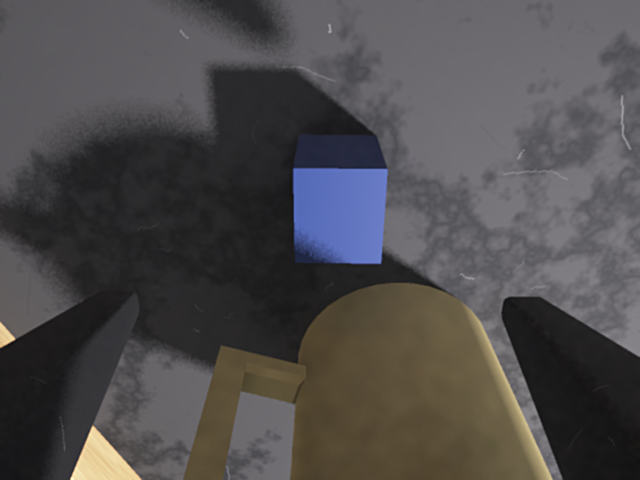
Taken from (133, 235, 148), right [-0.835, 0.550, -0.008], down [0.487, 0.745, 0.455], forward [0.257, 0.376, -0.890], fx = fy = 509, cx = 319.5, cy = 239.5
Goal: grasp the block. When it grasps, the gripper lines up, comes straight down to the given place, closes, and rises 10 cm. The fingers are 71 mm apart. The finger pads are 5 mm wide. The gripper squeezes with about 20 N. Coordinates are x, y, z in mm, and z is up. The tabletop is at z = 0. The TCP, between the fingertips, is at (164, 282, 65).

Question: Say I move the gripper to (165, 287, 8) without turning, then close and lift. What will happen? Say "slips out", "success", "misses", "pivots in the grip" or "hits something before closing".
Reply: success
